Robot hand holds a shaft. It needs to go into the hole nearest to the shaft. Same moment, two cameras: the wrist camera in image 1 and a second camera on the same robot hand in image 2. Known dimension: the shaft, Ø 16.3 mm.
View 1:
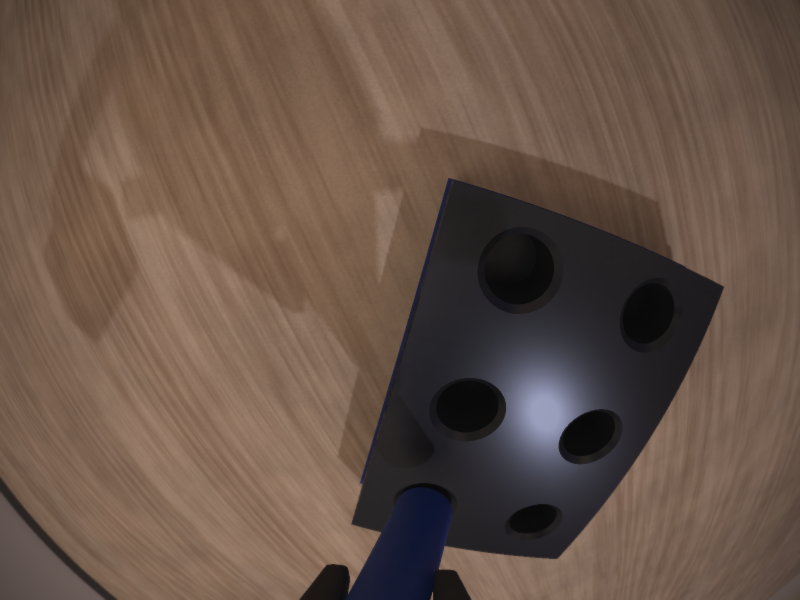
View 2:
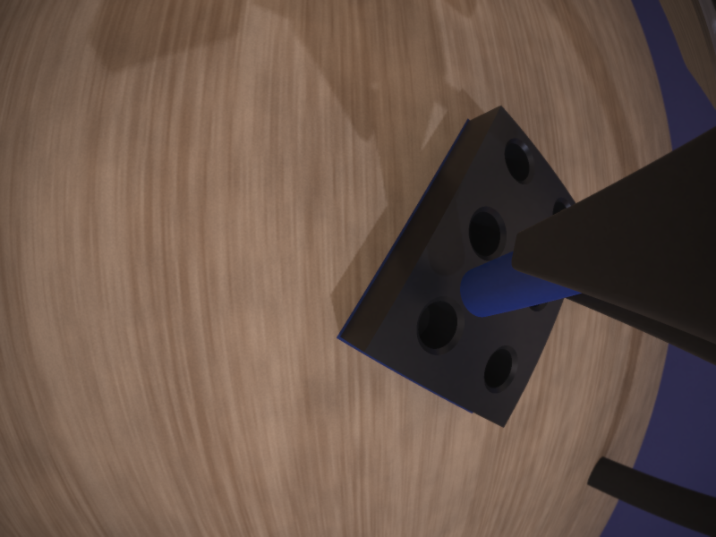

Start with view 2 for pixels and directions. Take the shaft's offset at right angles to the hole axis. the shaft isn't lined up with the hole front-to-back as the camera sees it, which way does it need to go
forward, toward the camera
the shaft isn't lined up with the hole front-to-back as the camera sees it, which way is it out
back, away from the camera
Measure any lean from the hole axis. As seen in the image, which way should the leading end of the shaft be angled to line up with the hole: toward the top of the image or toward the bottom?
top
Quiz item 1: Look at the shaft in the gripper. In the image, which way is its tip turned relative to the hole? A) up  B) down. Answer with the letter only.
B
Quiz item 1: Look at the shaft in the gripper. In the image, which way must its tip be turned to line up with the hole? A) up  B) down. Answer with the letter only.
A
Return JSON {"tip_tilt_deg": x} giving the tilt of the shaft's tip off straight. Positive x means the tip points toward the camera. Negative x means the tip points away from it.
{"tip_tilt_deg": -7}
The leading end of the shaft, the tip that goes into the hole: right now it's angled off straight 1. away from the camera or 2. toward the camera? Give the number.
1
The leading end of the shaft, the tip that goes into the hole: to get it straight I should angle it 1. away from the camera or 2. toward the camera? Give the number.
2
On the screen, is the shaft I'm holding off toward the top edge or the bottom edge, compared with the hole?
top
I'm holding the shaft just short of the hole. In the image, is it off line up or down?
up
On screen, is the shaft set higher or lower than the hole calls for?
higher
